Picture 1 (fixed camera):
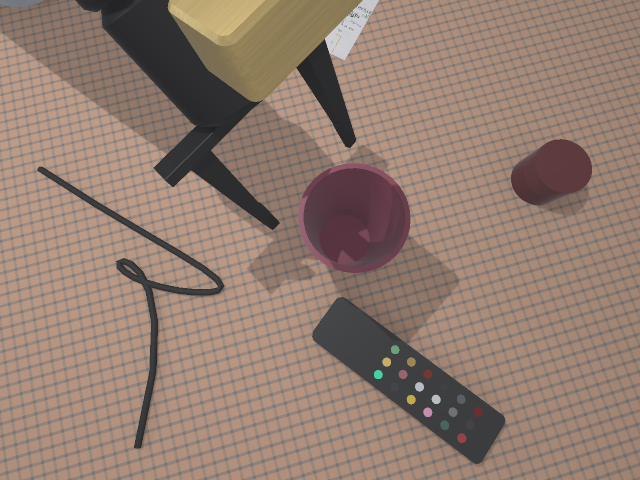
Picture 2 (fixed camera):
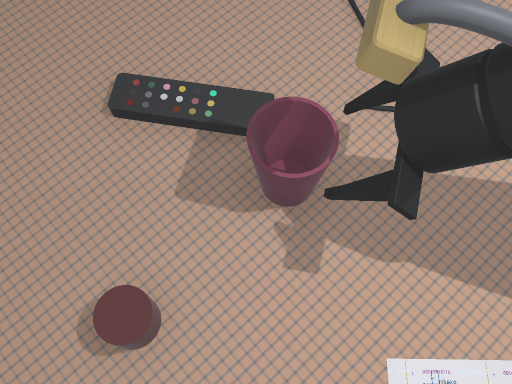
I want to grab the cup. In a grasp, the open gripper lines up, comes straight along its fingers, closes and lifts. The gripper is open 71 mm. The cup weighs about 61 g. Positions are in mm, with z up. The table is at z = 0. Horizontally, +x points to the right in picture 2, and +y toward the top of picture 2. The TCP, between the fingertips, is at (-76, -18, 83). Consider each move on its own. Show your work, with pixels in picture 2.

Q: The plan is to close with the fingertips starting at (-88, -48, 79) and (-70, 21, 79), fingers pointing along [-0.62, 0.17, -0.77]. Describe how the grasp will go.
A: Open fingertips: (322, 187) and (340, 112)
Their height above the table: 79 mm
Way in: clear.
The fingers overlap it by 9 mm from their tips.
They meet a corner or a slope.
That's too steep for friction to hold.
Answer: It slips out as the fingers close.

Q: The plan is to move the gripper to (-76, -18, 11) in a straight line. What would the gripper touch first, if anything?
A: Path of the gripper's tip: (336, 150) to (325, 186)
Height above the table: 83 mm to 11 mm
Nothing is in the way.
Answer: Nothing
